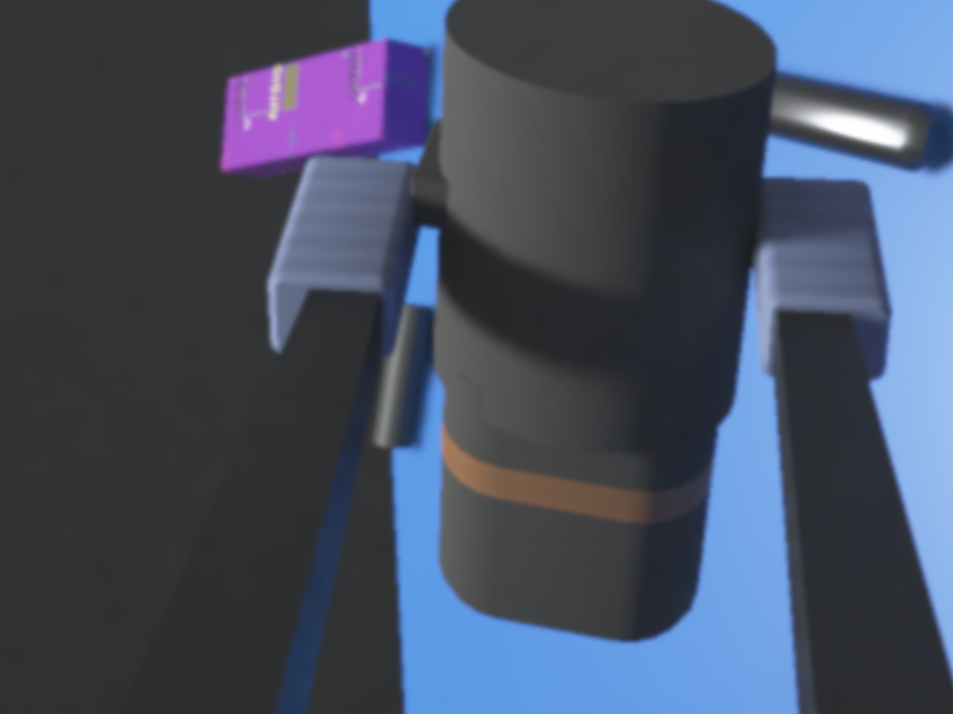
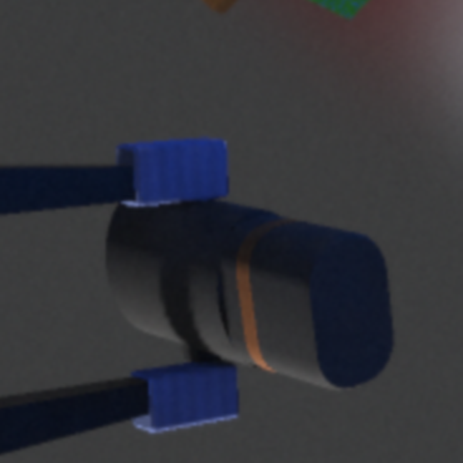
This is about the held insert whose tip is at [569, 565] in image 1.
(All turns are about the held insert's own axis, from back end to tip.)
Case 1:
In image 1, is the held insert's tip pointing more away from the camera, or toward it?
away
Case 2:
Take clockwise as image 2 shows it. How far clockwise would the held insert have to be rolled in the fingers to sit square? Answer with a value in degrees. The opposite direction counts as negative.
+8
